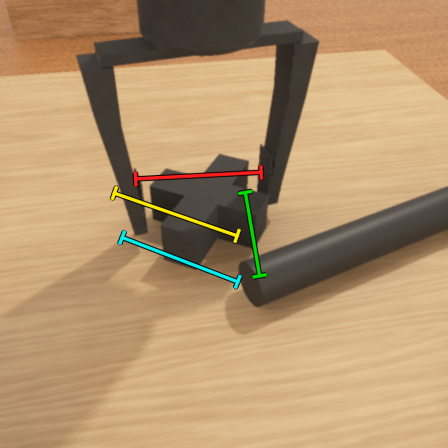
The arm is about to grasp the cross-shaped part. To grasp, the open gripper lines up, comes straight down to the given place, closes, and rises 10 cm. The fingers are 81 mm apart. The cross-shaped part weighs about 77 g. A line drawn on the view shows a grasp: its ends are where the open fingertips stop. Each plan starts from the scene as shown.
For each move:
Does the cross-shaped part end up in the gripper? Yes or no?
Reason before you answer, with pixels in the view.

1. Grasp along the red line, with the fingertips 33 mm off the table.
Open fingertips: (135, 178) and (261, 172)
Way in: clear.
Between the pads: nothing. They close 5 mm short of it.
Answer: No

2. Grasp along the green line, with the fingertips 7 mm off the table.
Open fingertips: (245, 192) and (259, 275)
Way in: a finger hits the cross-shaped part at (234, 167).
Answer: No
